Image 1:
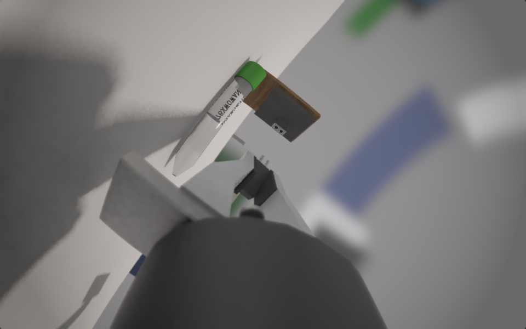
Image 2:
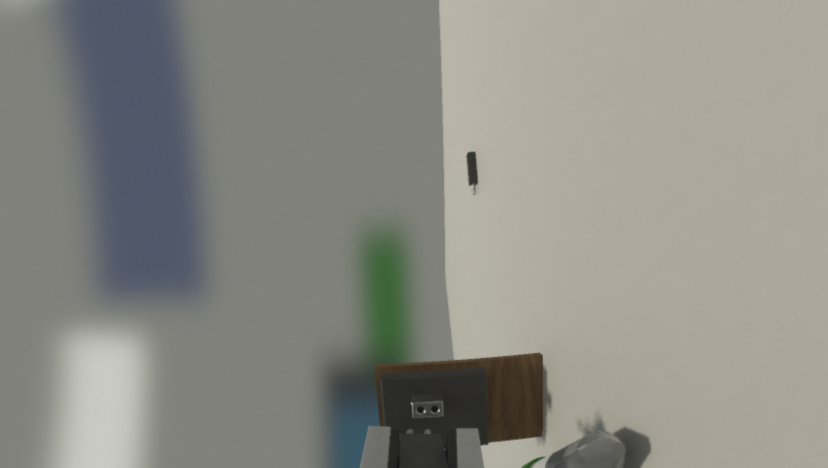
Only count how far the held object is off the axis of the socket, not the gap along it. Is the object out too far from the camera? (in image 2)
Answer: No
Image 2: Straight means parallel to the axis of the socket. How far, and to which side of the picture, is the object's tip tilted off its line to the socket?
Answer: 2.7° to the left
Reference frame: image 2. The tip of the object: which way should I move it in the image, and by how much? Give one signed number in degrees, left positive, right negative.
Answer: -2.7°
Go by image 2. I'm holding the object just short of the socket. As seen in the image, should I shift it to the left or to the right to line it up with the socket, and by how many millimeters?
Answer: To the right, 2.9 mm
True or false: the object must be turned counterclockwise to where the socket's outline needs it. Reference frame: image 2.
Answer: True
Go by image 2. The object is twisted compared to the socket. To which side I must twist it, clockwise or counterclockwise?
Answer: Counterclockwise
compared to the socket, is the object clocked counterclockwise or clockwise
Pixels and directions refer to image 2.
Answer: clockwise
